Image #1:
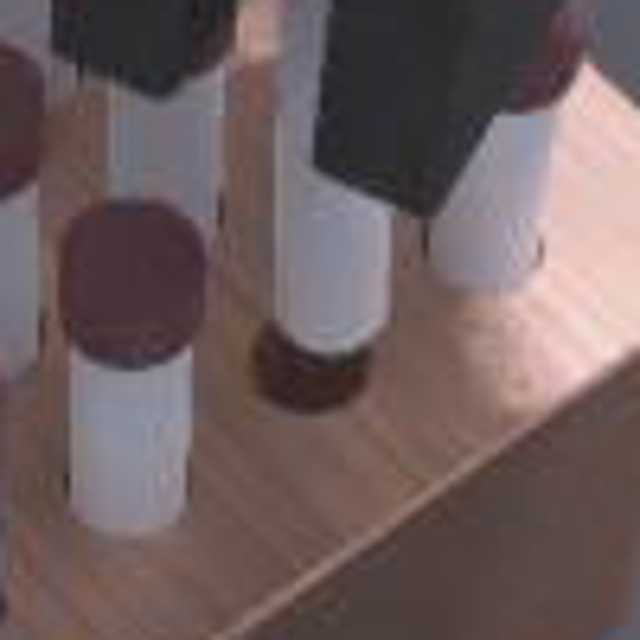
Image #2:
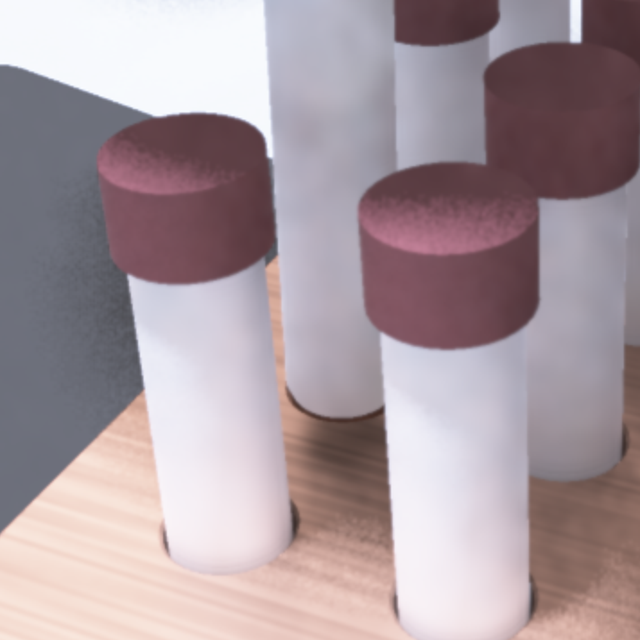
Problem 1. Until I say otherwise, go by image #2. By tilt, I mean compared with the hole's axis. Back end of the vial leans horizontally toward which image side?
Right

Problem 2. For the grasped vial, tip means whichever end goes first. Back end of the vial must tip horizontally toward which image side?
Left

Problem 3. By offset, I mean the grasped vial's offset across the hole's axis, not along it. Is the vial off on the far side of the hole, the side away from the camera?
No
